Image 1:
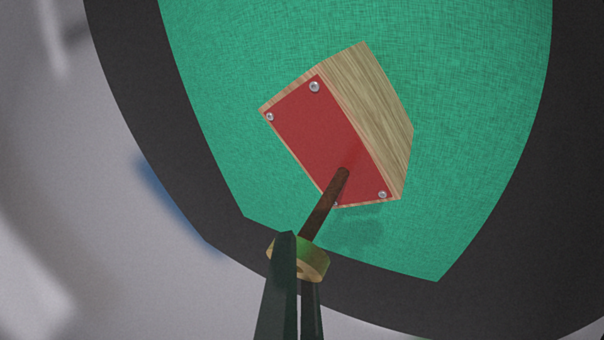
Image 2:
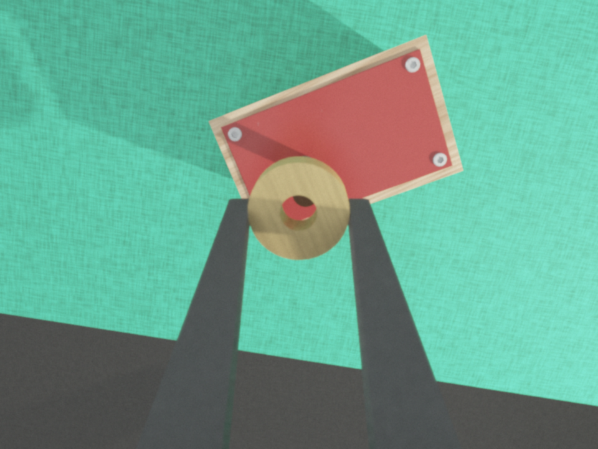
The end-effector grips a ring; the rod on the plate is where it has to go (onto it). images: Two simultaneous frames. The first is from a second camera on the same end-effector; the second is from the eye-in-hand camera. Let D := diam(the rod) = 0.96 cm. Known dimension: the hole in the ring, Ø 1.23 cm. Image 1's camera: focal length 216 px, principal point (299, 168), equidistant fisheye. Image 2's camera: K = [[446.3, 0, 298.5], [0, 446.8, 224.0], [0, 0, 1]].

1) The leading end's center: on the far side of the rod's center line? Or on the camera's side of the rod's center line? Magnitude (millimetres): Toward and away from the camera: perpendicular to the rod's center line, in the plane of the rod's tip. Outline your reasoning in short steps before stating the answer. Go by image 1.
Image 1: leading end at (302, 250), rod at (304, 238)
Image 2: leading end at (299, 203), rod at (305, 194)
Let g be the gap along the axis, d the offset away from image 1's camera, and s the offset to the right in image 1
s ≈ 2.6 mm
In image 1 it looks 6.5 mm out along the axis: 0.91 g + 0.41 d = 6.5
In image 2 it looks -2.1 mm across the axis (right is positive): -0.83 d - 0.55 s = -2.1
Solving: g = 6.8 mm, d = 0.8 mm
Answer: Far side, 0.8 mm
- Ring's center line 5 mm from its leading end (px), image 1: (298, 258)
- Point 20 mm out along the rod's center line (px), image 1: (286, 267)
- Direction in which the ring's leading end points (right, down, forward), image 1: [0.45, -0.63, 0.63]
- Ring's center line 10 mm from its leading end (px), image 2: (298, 212)
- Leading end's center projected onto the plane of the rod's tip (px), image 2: (299, 198)
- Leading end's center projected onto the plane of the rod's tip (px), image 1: (308, 241)
